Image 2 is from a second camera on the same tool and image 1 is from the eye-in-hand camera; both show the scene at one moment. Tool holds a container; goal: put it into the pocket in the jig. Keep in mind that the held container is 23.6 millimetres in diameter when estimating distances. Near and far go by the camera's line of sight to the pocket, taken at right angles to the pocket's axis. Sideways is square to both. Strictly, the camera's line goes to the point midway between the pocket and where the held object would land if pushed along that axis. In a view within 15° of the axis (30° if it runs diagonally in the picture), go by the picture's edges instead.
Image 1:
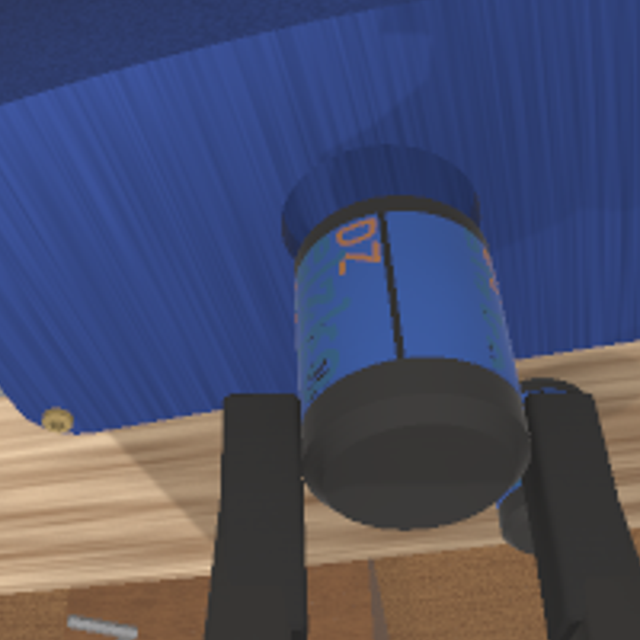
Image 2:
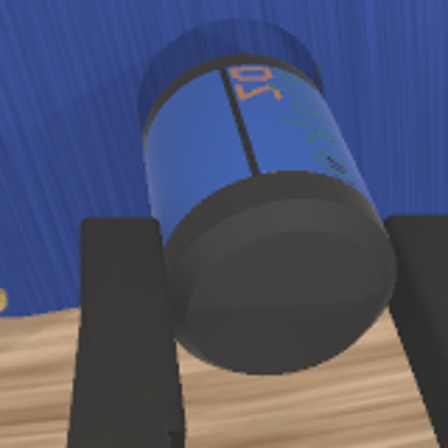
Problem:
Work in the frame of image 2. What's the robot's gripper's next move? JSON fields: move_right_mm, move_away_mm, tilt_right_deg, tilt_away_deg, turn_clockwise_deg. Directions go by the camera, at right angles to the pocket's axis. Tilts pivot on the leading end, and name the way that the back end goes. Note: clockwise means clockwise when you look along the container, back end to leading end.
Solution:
{"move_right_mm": 0.5, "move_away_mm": 0.3, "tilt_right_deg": 0, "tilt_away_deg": 0, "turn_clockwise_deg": 0}
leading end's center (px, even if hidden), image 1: [391, 258]
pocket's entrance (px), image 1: [381, 224]
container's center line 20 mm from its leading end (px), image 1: [408, 387]
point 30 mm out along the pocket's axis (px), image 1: [405, 414]
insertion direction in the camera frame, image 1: [-0.01, -0.84, 0.55]
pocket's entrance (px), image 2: [231, 104]
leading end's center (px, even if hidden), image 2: [234, 129]
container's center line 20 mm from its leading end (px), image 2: [264, 229]
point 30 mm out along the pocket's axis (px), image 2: [276, 253]
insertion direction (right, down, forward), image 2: [0.00, -0.57, 0.82]
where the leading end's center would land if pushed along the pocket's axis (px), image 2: [226, 104]
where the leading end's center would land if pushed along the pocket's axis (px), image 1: [386, 224]
